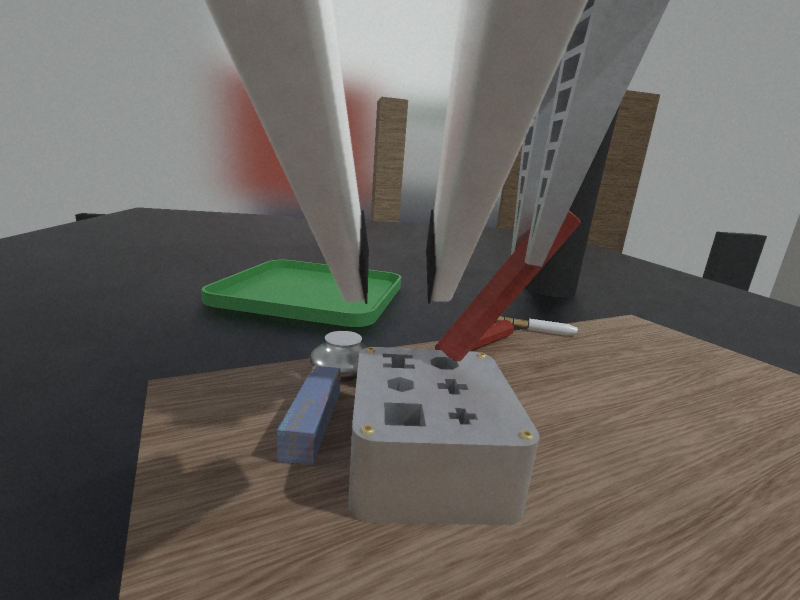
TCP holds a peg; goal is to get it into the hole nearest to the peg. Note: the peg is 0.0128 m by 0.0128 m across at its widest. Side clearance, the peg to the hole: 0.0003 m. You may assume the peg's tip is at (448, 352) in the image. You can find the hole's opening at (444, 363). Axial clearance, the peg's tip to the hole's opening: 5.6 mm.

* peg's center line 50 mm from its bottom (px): (518, 270)
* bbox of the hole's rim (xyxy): [430, 356, 458, 369]
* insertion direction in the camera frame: [-0.08, 0.95, 0.30]
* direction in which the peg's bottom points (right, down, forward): [-0.60, 0.76, 0.25]
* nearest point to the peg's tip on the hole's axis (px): (445, 352)
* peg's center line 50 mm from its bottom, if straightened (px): (461, 248)
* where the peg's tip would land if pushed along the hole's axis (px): (447, 363)

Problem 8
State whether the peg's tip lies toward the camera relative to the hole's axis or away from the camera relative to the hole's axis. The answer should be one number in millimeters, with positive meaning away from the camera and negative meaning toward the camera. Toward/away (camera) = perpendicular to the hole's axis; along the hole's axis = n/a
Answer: +0.3
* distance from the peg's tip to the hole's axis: 1.5 mm
